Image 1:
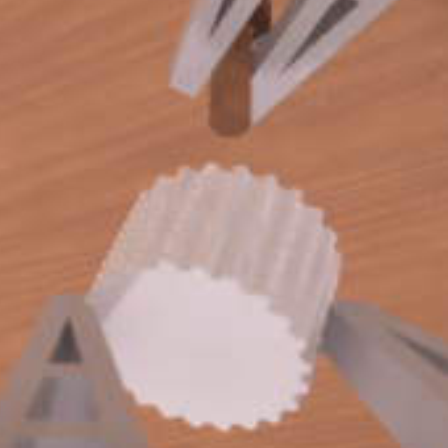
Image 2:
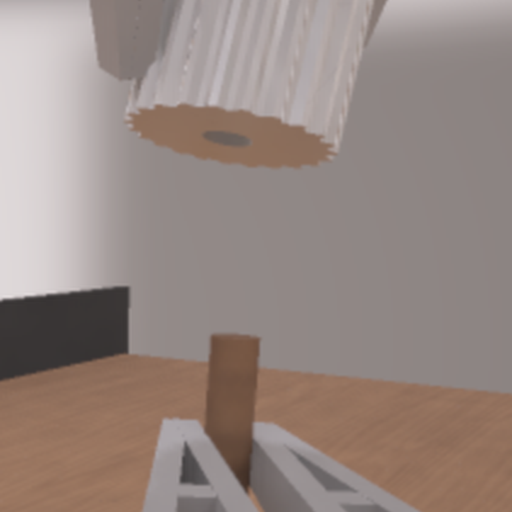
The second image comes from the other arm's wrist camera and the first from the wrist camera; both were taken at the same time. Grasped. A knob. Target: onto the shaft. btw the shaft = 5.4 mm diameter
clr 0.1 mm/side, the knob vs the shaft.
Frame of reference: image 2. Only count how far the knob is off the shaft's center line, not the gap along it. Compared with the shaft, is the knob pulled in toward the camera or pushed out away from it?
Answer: Pushed out

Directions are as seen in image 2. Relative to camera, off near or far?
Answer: Far

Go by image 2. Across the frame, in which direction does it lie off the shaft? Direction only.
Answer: left

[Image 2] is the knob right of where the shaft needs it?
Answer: no

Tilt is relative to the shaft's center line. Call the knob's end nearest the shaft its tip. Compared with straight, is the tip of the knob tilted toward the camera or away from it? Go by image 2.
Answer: The tip is tilted 9° toward the camera.

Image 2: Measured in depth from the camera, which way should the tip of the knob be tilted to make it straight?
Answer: Away from the camera

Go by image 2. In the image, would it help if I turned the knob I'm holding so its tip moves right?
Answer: Yes

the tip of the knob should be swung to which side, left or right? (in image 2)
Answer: right
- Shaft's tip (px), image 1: [230, 120]
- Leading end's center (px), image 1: [229, 247]
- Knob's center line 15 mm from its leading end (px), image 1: [194, 336]
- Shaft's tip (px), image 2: [235, 336]
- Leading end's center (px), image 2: [227, 138]
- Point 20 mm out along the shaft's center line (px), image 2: [248, 156]
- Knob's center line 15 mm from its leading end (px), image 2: [257, 8]
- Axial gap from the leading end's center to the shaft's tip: 22.1 mm
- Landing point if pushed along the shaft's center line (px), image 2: [213, 333]
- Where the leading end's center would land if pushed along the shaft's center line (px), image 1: [231, 140]

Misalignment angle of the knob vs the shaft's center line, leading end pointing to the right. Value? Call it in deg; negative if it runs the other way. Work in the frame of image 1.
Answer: 13

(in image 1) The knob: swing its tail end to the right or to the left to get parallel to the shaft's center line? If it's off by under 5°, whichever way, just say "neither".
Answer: Right
